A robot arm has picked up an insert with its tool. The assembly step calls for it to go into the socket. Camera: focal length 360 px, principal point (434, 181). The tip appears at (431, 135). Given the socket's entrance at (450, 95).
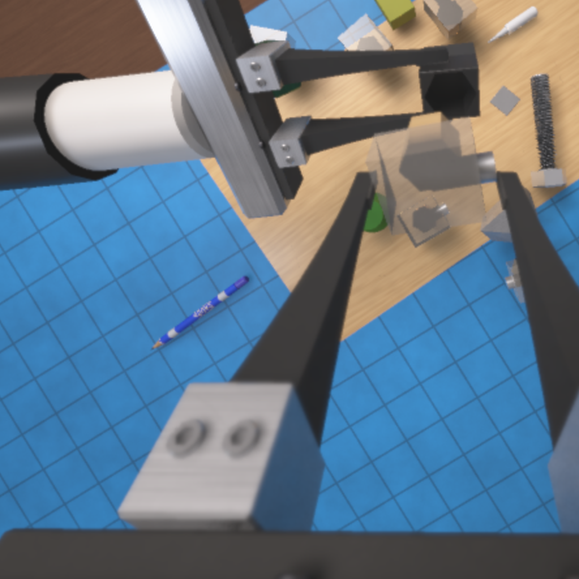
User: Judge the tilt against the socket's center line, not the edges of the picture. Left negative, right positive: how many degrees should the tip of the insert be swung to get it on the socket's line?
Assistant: 2°

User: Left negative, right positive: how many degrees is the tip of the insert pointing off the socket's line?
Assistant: -2°

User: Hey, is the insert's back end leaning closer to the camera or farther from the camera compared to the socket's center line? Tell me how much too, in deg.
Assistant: 0 degrees

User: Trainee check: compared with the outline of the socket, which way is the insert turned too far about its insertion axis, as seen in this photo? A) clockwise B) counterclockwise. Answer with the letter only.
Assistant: B

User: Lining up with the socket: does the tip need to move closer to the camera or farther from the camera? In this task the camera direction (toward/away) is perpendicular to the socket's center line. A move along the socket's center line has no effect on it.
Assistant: closer

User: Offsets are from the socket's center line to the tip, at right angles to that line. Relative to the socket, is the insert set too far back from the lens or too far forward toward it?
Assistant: Too far back from the lens, 9.8 mm.

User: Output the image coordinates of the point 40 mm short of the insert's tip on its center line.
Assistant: (429, 181)

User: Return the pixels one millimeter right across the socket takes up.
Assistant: 1.9

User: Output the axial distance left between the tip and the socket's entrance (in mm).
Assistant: 29.0 mm

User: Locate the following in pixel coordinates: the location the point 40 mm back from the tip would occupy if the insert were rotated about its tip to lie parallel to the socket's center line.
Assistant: (426, 182)

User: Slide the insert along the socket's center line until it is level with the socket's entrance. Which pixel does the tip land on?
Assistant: (433, 111)
